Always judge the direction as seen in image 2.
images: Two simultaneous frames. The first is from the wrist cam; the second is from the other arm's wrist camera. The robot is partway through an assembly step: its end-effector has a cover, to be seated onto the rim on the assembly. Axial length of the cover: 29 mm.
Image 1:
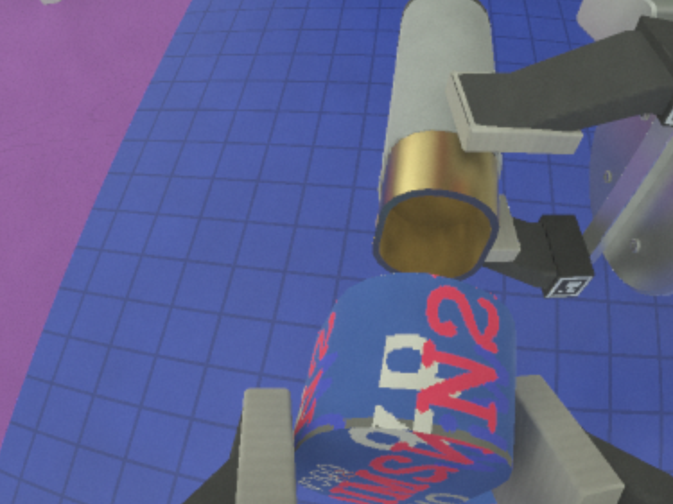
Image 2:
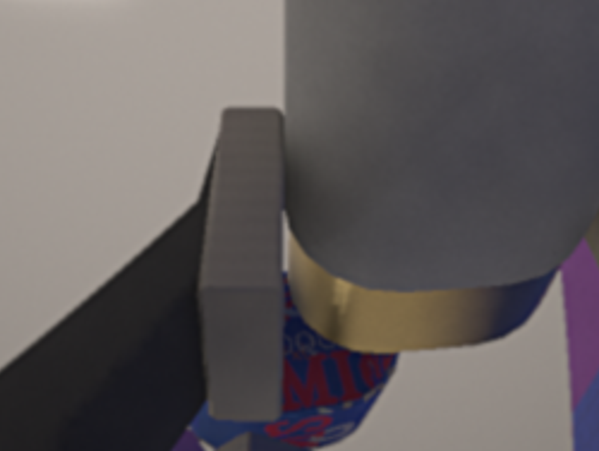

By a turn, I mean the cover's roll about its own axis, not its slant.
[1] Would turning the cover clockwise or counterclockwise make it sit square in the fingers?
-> Clockwise
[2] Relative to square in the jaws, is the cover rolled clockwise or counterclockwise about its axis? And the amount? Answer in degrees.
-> Counterclockwise, 12°
